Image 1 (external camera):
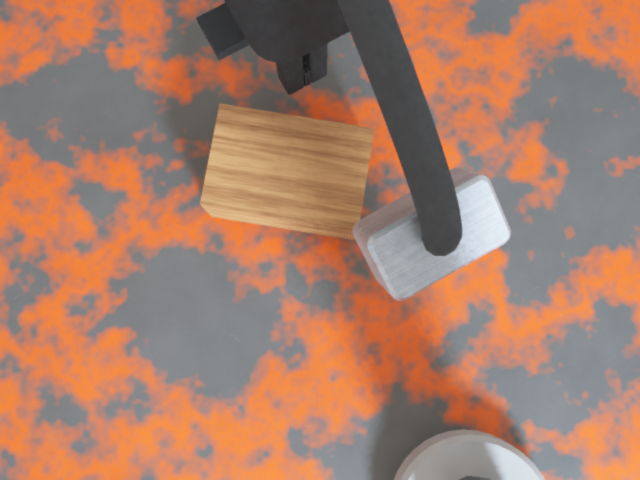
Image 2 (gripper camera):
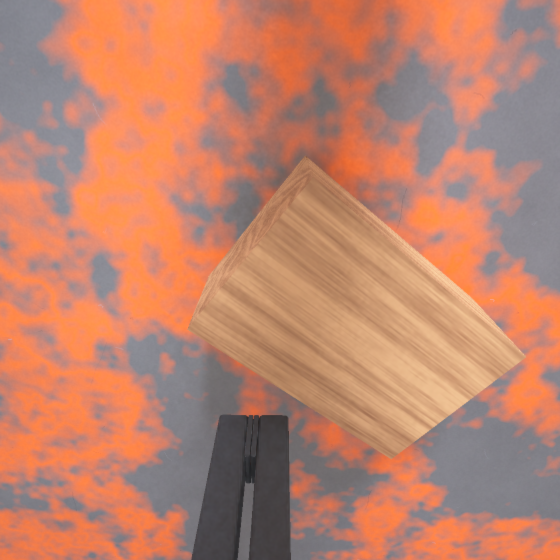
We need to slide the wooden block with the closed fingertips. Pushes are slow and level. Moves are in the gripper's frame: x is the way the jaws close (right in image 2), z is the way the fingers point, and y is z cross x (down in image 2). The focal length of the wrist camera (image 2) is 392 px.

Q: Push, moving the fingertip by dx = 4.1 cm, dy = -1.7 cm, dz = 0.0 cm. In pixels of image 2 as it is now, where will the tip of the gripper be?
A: (365, 393)

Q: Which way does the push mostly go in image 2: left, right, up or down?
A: right

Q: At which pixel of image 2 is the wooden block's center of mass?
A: (349, 311)

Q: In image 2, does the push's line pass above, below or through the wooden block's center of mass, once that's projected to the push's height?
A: Below it

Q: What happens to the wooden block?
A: It slides, and turns counterclockwise by about 25° (seen from above).
